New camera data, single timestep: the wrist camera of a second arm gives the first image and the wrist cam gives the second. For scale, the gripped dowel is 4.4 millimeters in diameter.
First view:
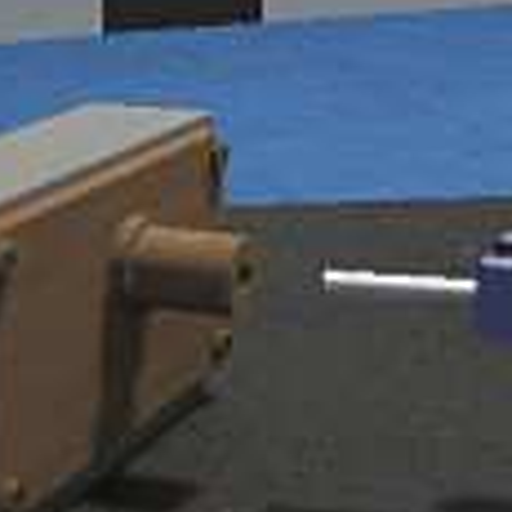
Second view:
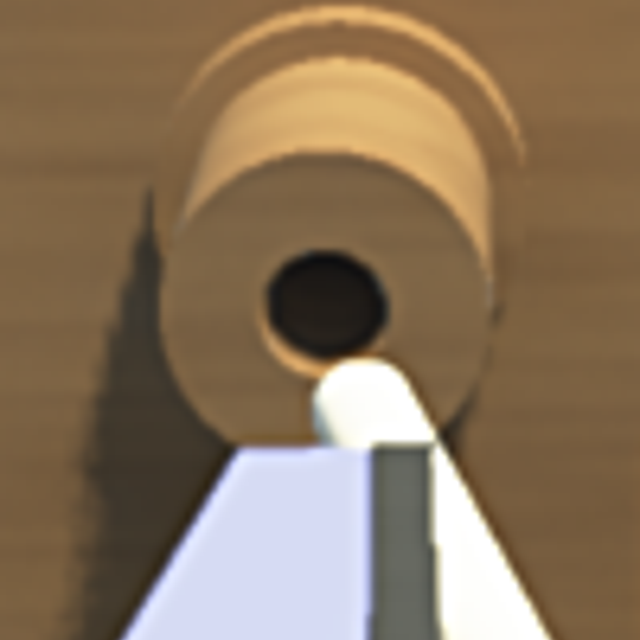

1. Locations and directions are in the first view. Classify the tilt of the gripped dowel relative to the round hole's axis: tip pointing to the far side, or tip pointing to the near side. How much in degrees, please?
Near side, 10°
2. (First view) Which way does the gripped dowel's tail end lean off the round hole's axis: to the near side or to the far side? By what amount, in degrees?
Far side, 10°
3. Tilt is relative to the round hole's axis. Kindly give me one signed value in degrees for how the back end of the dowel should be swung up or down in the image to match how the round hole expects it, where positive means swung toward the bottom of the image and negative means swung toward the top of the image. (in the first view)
+3°
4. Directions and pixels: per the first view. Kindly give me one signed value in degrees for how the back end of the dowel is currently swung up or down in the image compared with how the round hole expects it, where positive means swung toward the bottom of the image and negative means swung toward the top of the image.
-3°
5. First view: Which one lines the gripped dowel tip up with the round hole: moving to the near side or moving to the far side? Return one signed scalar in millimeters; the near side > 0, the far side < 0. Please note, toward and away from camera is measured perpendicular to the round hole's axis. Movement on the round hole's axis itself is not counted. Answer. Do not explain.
2
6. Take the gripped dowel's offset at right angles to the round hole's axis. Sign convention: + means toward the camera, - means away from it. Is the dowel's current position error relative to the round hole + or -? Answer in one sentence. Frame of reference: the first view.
The error is -.
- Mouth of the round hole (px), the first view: (244, 277)
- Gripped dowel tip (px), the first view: (325, 283)
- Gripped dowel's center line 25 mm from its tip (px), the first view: (456, 291)
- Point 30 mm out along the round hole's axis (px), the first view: (391, 294)
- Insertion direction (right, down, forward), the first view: [-0.92, -0.04, 0.40]
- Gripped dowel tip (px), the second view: (361, 411)
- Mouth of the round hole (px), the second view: (325, 313)
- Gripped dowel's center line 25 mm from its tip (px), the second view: (461, 607)
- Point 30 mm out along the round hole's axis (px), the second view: (297, 511)
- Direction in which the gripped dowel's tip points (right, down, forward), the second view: [-0.15, -0.36, 0.92]
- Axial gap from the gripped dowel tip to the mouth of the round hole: 16 mm
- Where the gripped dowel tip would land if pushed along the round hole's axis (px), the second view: (370, 313)
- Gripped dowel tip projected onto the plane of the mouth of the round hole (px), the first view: (249, 274)
